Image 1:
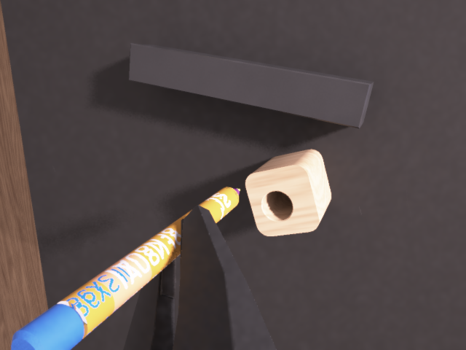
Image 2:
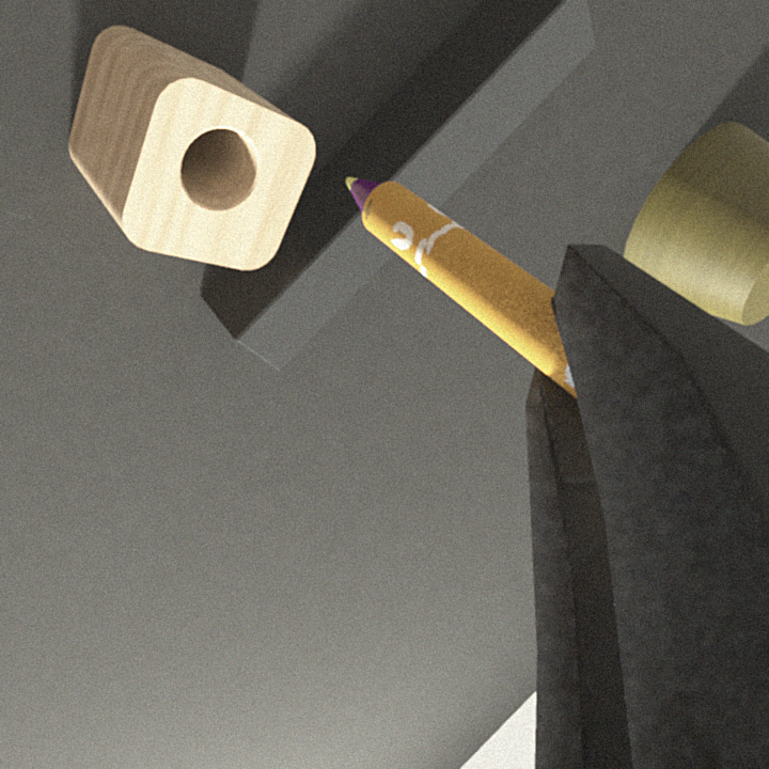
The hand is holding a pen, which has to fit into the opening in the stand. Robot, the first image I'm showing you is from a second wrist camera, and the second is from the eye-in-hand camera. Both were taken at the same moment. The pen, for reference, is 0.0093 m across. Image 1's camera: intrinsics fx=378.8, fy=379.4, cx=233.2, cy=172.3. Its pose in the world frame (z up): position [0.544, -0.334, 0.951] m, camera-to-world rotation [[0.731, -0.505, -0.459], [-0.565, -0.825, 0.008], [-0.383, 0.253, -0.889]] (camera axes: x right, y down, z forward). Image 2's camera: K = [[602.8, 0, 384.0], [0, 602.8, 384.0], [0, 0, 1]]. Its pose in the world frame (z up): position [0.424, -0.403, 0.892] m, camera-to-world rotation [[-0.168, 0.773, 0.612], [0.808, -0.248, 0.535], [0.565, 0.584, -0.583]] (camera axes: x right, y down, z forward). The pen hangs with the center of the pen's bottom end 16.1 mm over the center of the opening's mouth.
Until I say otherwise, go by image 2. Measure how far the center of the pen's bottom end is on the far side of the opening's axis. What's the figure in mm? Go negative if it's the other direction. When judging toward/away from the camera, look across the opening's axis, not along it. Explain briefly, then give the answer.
Image 2: leading end at (347, 179), opening at (221, 170)
Image 1: leading end at (238, 189), opening at (277, 206)
Let g be the gap along the axis, d the offset away from image 2's camera, and s the offset downward in image 2
s ≈ -13.2 mm
In image 2 it looks 17.1 mm out along the axis: 0.51 g + 0.86 d + 0.09 s = 17.1
In image 1 it looks 5.3 mm out along the axis: 0.44 g - 0.73 d - 0.52 s = 5.3
Solving: g = 16.0 mm, d = 11.8 mm
Answer: 11.8

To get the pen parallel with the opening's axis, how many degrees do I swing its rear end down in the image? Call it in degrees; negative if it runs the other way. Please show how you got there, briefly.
Leading end at (347, 179)
50 mm back along its center line: (544, 327)
If it were straight, that would be at (545, 323)
The difference has a component of 3.4 px down in the image
At about 7.61 px/mm, that's 3.4 / 7.61 = 0.4 mm
Its rear end leans asin(0.4 / 50) = 0° that way
Answer: 0

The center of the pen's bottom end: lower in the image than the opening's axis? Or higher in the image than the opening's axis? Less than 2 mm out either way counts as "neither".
higher
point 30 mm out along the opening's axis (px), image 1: (256, 230)
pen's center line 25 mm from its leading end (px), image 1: (215, 207)
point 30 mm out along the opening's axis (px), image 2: (299, 242)
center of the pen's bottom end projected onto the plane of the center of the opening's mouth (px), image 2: (304, 148)
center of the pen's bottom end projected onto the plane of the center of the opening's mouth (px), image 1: (251, 179)

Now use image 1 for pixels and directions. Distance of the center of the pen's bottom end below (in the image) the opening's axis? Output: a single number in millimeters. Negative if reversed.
-11.7
